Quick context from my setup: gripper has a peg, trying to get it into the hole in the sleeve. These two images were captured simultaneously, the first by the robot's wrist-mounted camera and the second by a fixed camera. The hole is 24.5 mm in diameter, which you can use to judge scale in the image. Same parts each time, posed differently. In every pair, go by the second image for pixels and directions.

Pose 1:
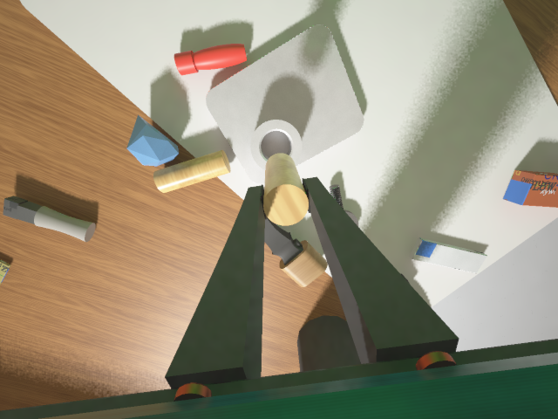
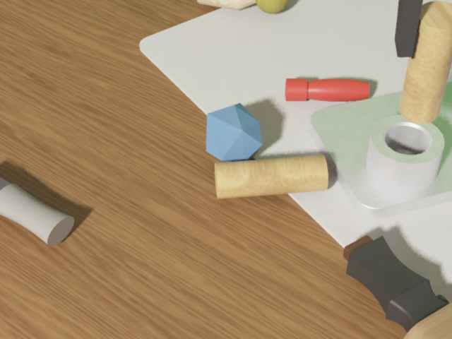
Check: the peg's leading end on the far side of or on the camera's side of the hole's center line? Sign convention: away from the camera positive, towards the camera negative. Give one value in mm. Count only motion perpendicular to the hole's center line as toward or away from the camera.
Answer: -11
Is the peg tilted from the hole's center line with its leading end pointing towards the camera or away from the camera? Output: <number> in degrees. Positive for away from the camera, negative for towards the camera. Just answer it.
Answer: 5
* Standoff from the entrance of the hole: 30 mm

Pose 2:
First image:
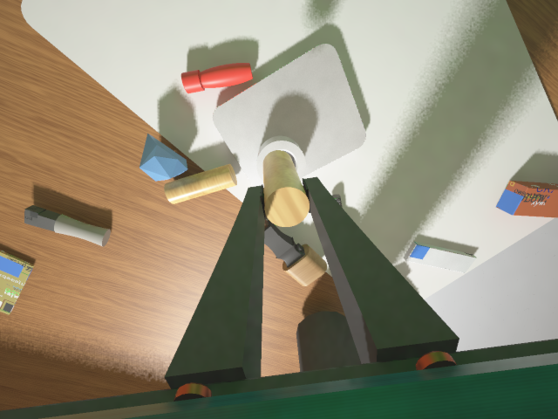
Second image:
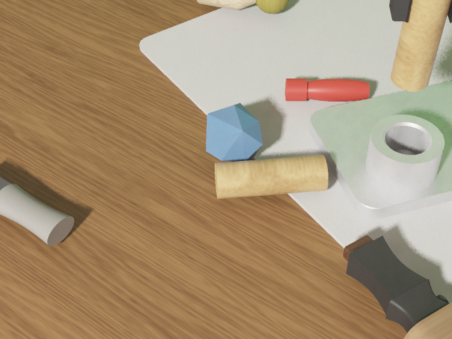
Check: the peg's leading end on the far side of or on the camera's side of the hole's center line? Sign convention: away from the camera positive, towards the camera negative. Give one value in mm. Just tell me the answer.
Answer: 10
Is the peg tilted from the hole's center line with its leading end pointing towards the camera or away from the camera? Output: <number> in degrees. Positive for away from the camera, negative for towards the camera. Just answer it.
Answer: 2
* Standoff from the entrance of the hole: 33 mm

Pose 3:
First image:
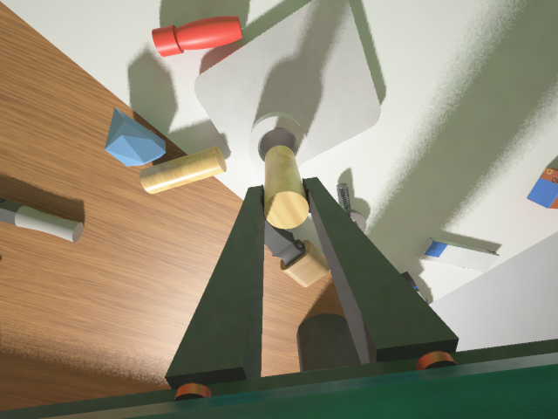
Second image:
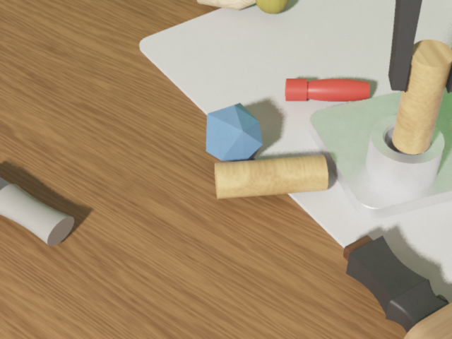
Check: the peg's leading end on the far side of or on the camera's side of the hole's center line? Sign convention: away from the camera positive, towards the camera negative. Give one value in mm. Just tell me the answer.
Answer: -7
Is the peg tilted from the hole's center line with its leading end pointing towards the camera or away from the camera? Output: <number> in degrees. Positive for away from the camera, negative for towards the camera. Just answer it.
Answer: 4
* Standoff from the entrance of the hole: 5 mm

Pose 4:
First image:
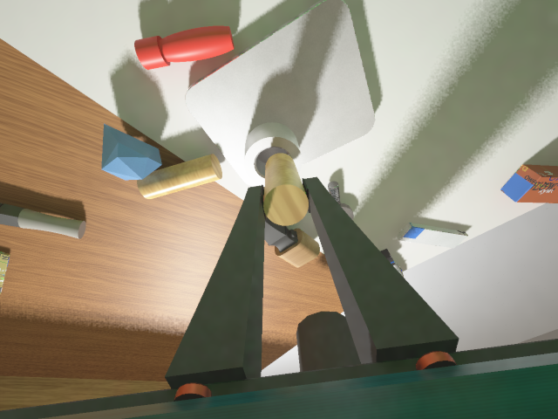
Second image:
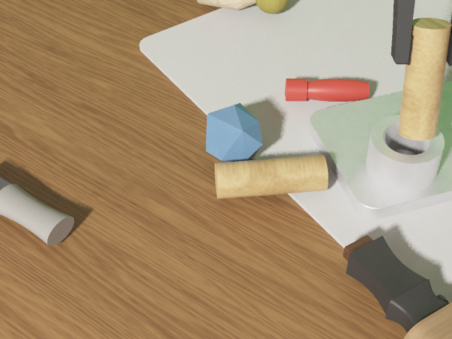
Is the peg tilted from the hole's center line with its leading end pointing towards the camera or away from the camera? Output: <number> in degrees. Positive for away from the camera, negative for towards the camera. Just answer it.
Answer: -16
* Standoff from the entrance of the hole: 5 mm

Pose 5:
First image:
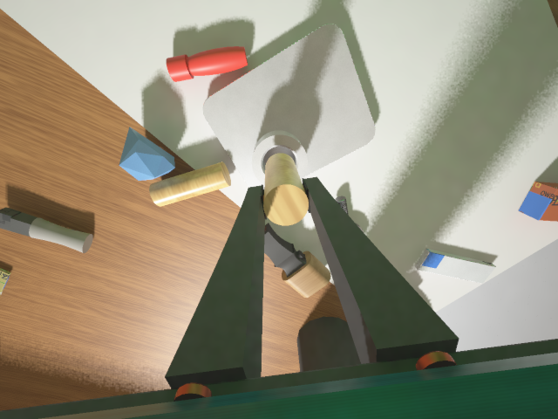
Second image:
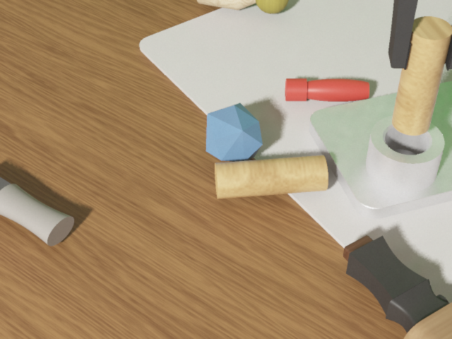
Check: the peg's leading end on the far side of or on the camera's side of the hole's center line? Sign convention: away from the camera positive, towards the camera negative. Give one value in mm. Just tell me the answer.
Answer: 0
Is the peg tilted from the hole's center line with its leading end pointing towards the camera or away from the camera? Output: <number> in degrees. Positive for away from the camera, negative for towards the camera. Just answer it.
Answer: 0
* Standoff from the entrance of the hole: 11 mm

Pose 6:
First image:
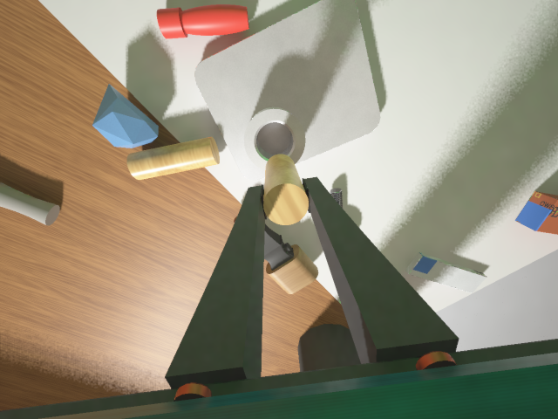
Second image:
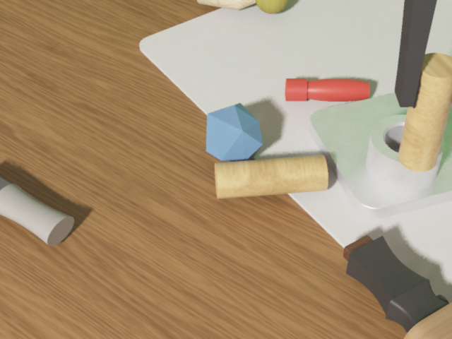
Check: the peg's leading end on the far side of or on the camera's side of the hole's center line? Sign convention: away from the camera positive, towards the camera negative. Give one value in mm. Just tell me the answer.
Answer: -16
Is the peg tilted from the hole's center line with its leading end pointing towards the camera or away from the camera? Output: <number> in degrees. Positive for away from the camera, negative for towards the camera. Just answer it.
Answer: -1
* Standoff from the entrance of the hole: 1 mm
